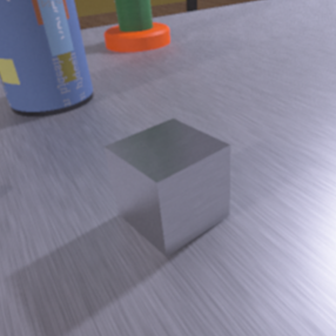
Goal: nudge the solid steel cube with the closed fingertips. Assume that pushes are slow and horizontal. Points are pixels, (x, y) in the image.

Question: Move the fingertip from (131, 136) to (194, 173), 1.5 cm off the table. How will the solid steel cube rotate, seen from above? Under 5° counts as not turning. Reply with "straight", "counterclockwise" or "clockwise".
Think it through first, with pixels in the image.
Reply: In the image, it goes mostly right.
The center of mass is at (170, 182). Projected to the push's height, it's at (171, 191).
The push's line passes above the center of mass.
Pushing right, above the center of mass, turns it clockwise.
Answer: clockwise
